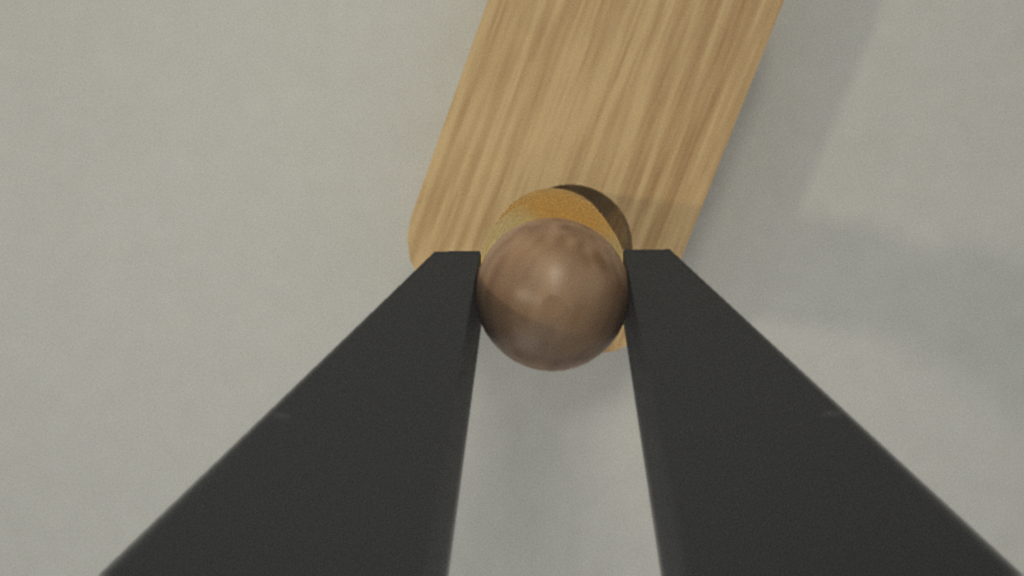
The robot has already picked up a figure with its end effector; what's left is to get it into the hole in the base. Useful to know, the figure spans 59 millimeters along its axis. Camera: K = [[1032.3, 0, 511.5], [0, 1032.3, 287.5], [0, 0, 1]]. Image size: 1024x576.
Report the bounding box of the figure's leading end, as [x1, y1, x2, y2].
[494, 191, 609, 304]
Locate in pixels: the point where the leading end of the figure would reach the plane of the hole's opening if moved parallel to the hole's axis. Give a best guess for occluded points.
[551, 243]
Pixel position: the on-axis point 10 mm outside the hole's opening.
[570, 253]
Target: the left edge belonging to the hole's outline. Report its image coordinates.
[507, 246]
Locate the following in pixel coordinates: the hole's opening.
[569, 246]
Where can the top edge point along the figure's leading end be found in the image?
[552, 191]
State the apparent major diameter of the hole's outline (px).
125
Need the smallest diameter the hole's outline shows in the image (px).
123
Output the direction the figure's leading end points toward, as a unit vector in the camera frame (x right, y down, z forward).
[0.04, -0.14, 0.99]
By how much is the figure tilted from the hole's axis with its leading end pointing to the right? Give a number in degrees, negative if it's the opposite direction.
0
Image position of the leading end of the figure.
[551, 248]
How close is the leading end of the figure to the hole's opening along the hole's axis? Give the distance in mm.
Unclear from nearly end-on: about 3 to 22 mm. A look from the side would settle it.
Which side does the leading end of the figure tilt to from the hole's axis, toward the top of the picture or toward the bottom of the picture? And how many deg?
0°
